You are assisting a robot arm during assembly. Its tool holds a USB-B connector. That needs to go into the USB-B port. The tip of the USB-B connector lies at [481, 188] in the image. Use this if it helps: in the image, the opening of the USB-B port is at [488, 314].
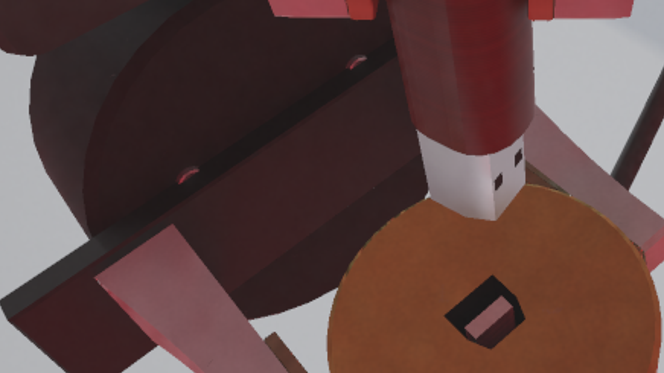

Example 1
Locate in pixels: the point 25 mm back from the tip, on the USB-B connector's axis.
[459, 6]
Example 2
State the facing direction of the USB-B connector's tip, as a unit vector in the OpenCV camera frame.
[0.06, 0.61, 0.79]
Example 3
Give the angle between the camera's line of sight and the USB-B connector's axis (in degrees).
37 deg
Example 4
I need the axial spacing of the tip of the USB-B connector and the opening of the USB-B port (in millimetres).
25.7 mm
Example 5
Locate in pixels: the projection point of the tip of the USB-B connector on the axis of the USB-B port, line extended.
[462, 203]
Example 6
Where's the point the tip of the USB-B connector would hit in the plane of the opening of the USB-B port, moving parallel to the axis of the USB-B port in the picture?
[503, 301]
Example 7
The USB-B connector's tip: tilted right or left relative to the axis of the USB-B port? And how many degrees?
left, 2 deg
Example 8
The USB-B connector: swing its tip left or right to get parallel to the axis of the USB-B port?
right
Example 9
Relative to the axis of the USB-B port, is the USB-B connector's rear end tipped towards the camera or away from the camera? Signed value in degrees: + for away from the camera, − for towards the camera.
1
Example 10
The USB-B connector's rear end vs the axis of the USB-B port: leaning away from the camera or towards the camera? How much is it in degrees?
away, 1 deg
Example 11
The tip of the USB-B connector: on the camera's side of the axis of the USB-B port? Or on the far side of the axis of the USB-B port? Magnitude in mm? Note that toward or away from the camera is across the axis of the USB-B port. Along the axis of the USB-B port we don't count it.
far side, 1.4 mm
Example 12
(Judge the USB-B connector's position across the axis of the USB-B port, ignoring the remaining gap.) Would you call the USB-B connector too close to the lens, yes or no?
No
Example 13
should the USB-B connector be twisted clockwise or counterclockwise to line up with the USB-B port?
clockwise
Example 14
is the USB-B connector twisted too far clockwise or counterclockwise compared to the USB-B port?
counterclockwise
